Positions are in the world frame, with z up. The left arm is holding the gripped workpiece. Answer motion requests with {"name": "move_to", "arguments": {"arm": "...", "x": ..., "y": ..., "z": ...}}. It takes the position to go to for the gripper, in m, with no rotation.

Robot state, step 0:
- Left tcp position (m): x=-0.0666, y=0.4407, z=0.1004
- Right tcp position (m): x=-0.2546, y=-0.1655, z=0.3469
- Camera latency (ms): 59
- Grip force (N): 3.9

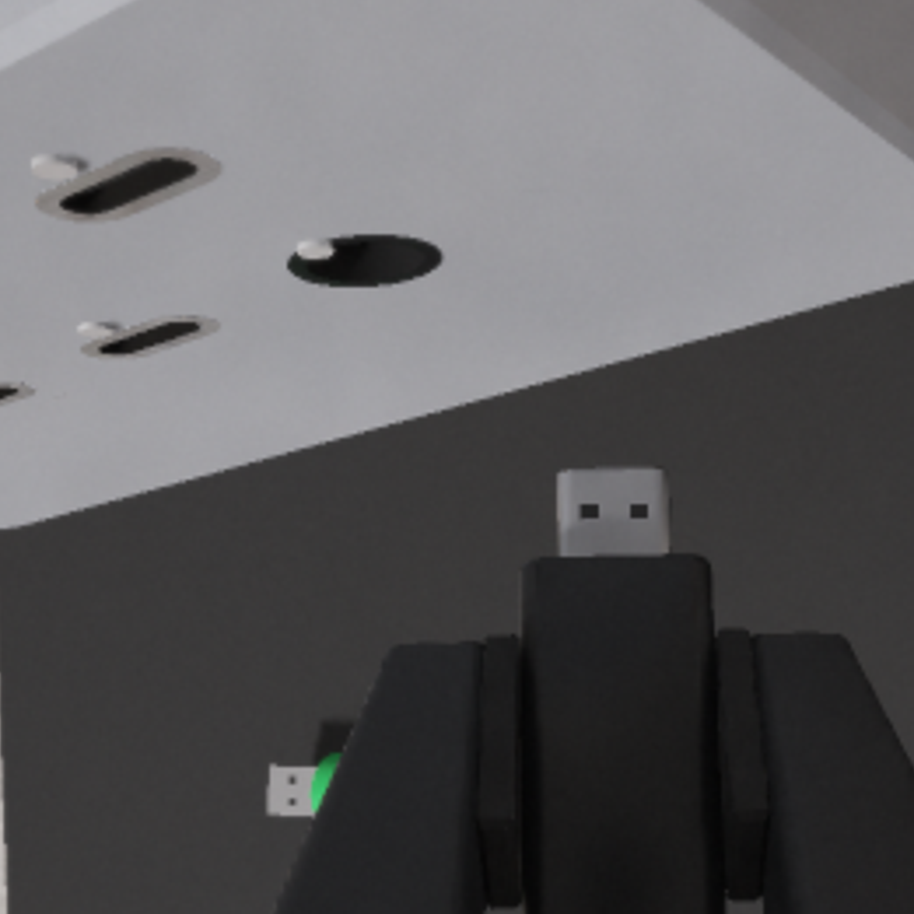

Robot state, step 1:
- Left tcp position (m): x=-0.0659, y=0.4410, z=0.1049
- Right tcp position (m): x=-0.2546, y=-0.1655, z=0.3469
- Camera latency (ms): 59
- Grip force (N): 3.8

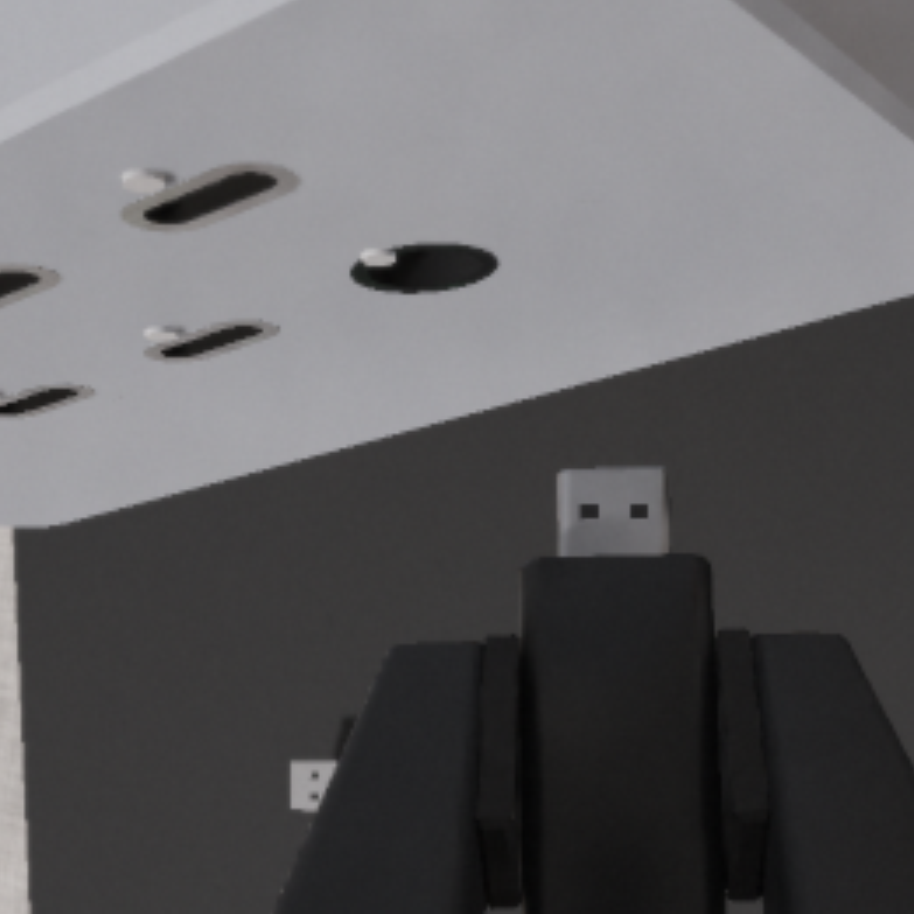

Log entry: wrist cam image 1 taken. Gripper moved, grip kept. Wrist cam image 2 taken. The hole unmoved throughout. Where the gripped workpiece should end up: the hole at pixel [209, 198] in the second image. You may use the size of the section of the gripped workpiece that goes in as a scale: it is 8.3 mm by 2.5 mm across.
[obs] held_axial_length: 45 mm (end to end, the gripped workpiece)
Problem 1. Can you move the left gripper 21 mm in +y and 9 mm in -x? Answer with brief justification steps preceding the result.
Now at x=-0.0659, y=0.4410, z=0.1049
Move by x=-0.0090, y=0.0210, z=0.0000
x: -0.0659 - 0.0090 = -0.0749
y: 0.4410 + 0.0210 = 0.4620
z: 0.1049 + 0.0000 = 0.1049
Answer: {"name": "move_to", "arguments": {"arm": "left", "x": -0.0749, "y": 0.4620, "z": 0.1049}}

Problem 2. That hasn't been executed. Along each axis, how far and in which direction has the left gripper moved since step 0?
x=0.0007, y=0.0003, z=0.0045

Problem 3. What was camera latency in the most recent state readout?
59 ms
